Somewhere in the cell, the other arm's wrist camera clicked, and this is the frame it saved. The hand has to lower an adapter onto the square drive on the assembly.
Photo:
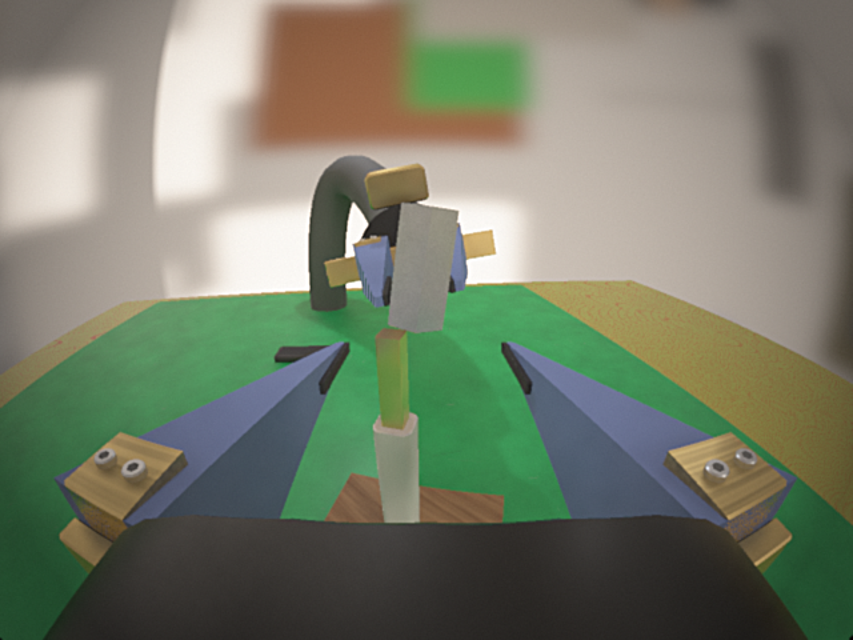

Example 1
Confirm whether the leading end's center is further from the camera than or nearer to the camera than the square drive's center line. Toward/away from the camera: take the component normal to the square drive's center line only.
further
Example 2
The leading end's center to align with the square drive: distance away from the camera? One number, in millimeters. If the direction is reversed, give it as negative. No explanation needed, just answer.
-3.4
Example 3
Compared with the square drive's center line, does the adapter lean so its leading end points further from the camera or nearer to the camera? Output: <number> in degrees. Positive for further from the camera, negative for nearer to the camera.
-2
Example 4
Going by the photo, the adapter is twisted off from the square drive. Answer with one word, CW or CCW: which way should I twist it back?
CW
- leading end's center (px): (414, 323)
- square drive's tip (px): (391, 333)
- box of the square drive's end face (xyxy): [374, 328, 407, 340]
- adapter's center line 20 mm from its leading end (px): (421, 269)
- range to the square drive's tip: 12.1 cm
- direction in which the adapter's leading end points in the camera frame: [-0.13, 0.96, 0.26]
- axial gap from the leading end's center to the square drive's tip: 2.6 mm
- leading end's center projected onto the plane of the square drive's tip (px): (414, 329)
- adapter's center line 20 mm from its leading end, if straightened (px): (413, 269)
